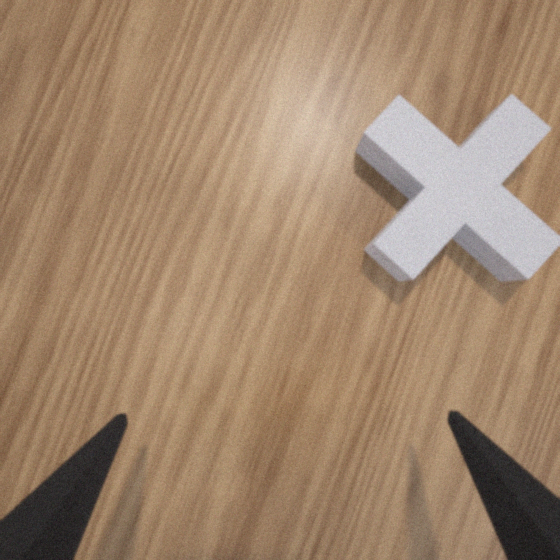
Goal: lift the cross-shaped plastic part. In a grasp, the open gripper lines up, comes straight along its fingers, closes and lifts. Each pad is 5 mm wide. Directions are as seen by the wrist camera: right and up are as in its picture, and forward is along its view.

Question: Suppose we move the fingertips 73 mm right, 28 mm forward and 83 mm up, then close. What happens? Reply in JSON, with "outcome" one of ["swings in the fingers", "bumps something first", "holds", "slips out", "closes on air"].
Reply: {"outcome": "holds"}

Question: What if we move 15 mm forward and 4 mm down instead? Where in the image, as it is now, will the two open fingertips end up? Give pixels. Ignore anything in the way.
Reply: (142, 416) and (431, 413)

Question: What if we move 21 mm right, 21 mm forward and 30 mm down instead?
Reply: (202, 475) and (478, 473)
